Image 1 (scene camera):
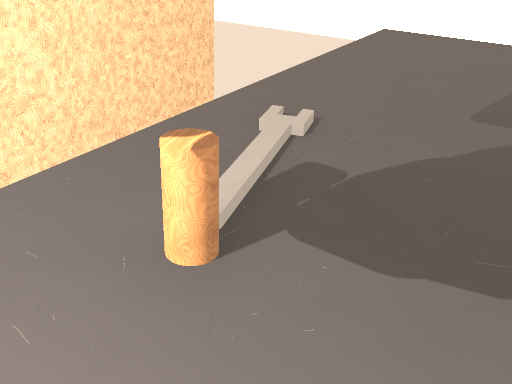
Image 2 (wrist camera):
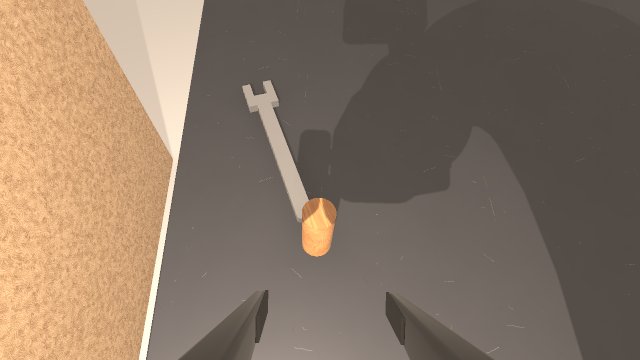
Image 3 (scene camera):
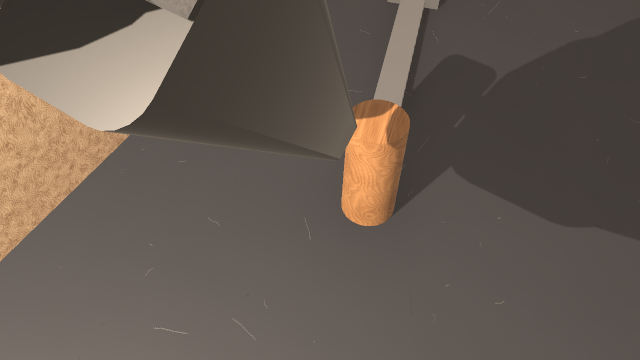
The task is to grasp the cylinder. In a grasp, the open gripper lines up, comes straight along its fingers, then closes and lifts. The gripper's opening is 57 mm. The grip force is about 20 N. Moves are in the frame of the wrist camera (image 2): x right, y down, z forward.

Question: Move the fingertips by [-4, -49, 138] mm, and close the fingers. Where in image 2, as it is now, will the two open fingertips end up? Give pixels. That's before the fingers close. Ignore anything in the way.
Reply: [287, 190] and [350, 192]

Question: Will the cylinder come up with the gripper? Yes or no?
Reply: No

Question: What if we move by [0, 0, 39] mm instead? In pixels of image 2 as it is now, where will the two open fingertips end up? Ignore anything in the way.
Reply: [278, 277] and [372, 278]

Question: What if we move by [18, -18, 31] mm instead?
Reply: [307, 250] and [404, 252]
